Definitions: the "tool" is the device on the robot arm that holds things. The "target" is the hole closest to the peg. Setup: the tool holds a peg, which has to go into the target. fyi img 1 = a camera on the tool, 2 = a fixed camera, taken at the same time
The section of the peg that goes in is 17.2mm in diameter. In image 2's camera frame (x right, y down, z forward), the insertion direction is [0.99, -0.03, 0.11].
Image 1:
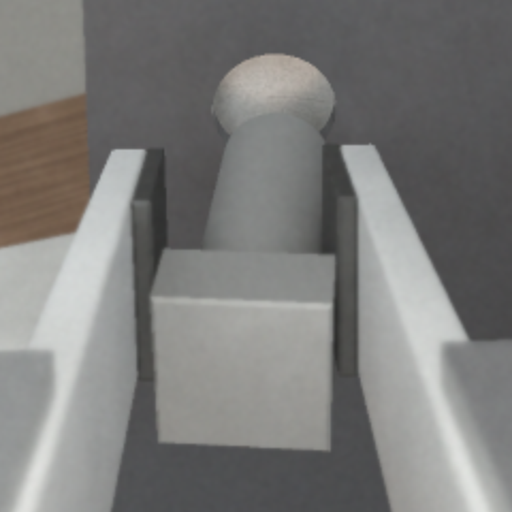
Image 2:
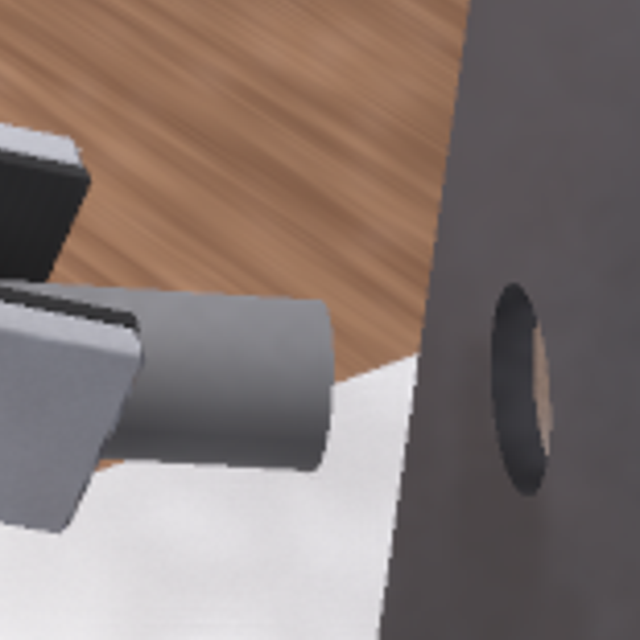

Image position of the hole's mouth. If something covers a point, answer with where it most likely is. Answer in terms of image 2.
(519, 390)

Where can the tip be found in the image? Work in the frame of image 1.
(276, 161)

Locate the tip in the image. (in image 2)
(317, 385)

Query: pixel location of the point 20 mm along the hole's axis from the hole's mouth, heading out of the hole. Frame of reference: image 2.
(326, 399)

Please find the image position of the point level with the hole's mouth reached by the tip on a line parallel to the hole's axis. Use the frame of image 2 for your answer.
(521, 375)

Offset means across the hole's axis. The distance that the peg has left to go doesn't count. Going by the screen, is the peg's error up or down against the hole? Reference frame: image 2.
The error is up on the screen.

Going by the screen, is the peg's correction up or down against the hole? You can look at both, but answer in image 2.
The correction is down on the screen.

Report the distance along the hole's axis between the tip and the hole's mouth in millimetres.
21.1 mm

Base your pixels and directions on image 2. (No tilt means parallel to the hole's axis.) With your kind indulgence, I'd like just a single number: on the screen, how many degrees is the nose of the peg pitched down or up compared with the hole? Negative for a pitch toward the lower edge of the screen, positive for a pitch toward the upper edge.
-6°

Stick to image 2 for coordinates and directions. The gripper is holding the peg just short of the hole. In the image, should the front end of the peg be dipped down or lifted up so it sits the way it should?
up

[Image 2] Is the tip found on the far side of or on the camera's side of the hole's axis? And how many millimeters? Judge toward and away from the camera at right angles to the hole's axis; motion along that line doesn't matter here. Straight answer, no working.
camera's side, 1.0 mm

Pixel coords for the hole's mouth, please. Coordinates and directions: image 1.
(274, 110)

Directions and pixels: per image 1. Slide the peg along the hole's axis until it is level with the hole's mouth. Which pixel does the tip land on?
(273, 101)

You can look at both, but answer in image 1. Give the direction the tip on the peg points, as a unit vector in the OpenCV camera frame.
[0.10, -0.44, 0.89]

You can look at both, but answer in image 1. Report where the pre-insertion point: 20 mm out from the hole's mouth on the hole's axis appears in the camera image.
(277, 167)

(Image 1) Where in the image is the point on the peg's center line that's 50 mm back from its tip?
(248, 340)

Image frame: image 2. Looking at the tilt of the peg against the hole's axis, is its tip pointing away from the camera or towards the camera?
towards

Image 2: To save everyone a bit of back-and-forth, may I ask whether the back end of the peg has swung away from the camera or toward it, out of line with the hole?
Away
